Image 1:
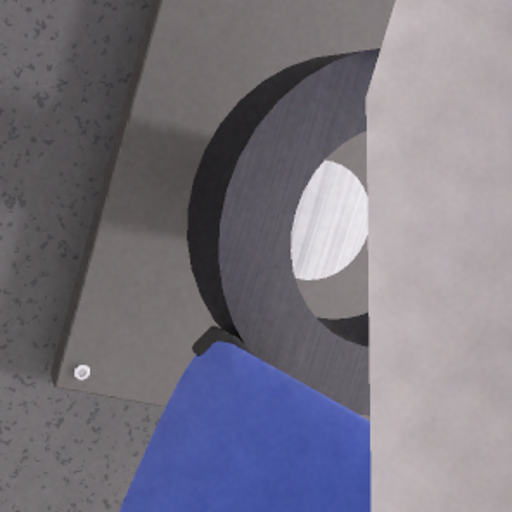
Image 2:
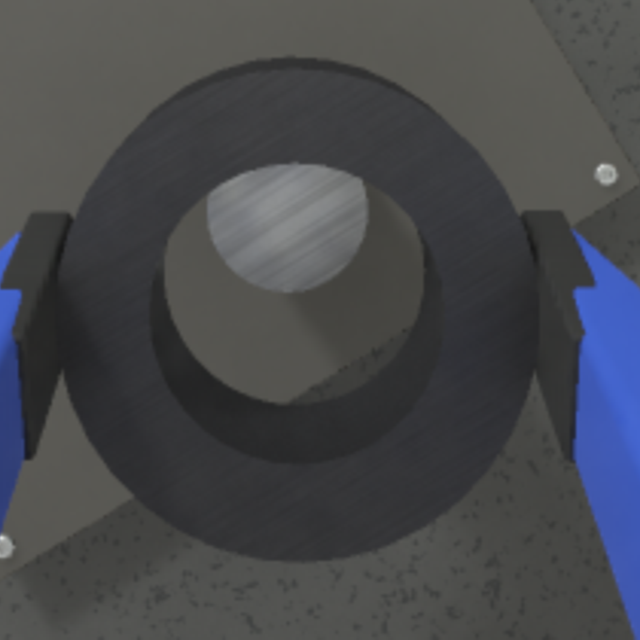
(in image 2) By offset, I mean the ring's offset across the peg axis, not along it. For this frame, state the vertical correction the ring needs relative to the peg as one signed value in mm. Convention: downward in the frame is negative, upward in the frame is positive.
+4.5 mm

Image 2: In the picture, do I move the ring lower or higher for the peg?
Move it higher in the picture.
